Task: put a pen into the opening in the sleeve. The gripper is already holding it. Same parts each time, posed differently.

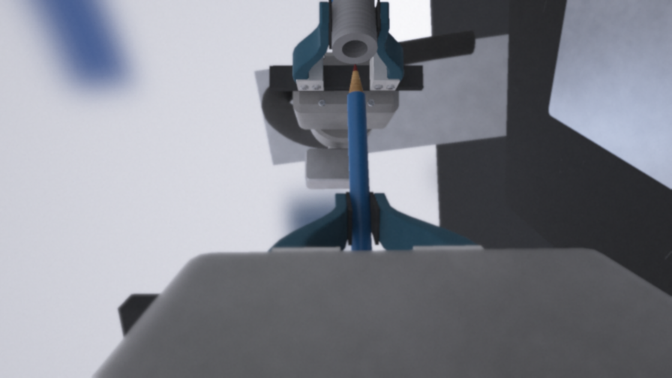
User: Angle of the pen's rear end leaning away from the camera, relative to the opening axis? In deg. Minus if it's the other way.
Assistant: 0
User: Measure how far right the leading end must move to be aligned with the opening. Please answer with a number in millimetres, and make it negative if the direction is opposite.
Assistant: 0.0
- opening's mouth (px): (354, 49)
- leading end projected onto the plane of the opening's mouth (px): (354, 49)

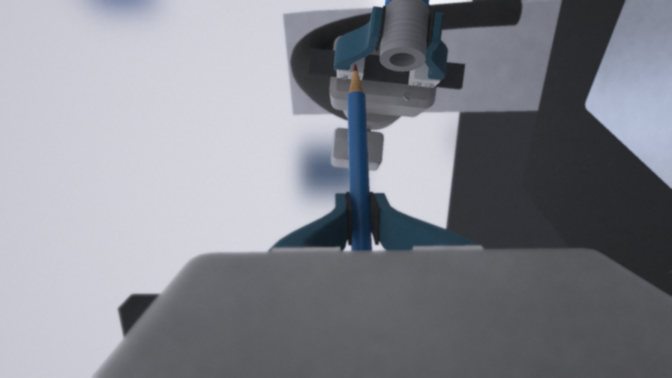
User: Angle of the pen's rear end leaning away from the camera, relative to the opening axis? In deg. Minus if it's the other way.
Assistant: -8
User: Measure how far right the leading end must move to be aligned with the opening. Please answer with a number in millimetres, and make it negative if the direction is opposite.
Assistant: 21.8
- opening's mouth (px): (402, 60)
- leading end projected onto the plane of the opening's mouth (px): (356, 52)

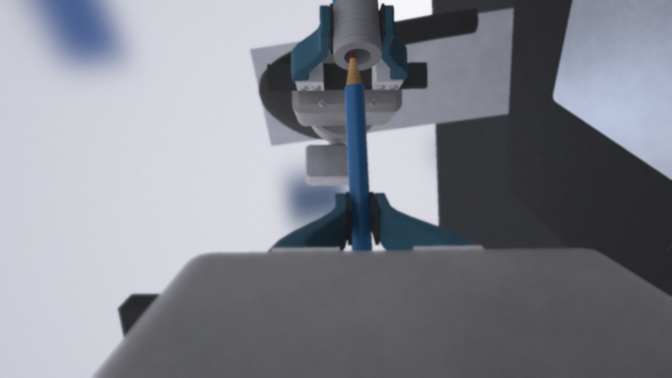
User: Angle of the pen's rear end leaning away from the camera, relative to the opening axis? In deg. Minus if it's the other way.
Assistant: 7
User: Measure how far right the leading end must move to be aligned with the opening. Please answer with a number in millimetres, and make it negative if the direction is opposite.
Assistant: 2.1
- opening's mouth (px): (357, 57)
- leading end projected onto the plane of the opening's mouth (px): (352, 48)

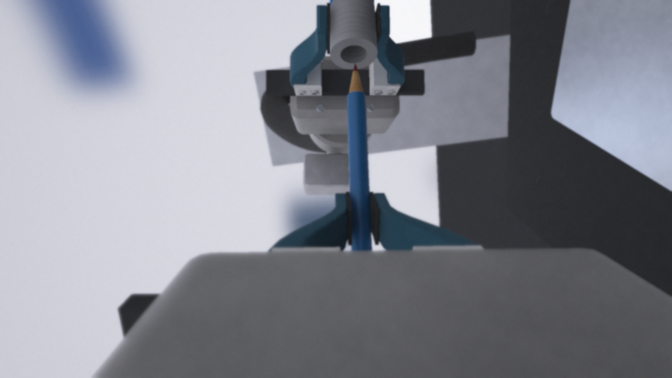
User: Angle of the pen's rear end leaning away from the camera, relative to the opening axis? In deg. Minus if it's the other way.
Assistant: 0
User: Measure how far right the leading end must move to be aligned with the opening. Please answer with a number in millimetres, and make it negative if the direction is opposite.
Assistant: -0.6
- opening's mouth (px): (353, 54)
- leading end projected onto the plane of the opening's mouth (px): (355, 61)

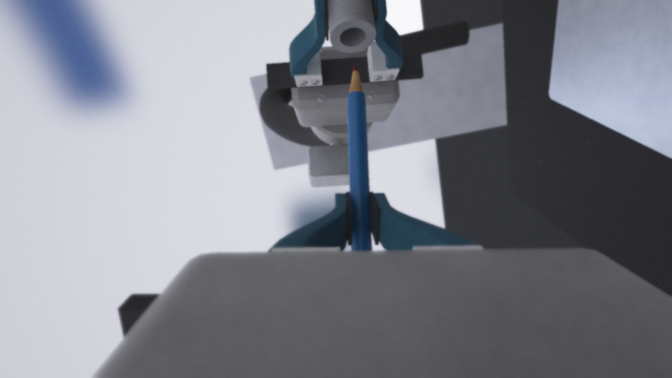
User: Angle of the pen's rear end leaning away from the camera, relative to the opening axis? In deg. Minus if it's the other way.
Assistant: 0
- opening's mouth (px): (352, 37)
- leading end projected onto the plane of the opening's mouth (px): (353, 44)

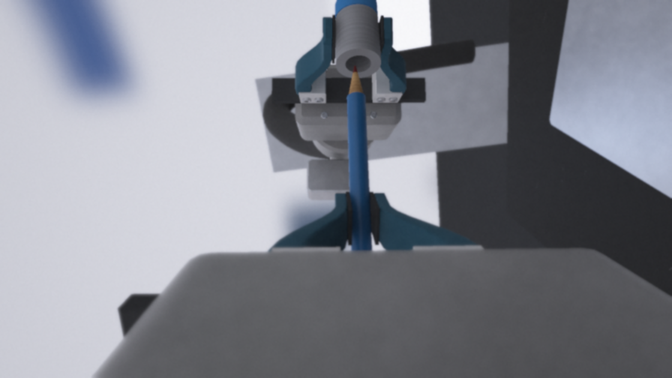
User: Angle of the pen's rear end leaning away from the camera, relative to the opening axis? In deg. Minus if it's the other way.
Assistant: 0
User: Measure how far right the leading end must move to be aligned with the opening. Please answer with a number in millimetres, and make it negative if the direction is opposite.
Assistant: 1.5
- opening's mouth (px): (358, 64)
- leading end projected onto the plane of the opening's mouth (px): (355, 63)

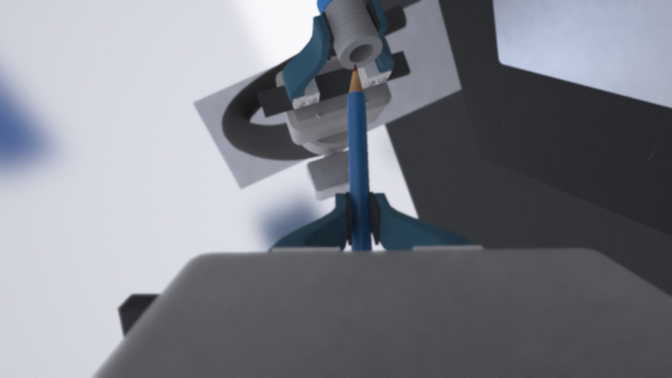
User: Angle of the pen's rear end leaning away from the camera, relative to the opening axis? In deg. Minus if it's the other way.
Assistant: -6
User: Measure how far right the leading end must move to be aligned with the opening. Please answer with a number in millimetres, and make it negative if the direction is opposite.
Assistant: 4.6
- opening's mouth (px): (361, 53)
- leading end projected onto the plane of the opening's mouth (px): (351, 56)

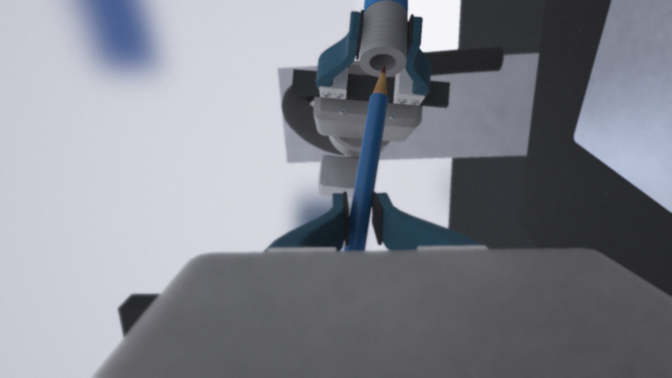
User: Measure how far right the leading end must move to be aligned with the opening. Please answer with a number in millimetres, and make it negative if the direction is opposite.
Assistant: -0.9
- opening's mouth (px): (382, 62)
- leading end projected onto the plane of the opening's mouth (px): (384, 66)
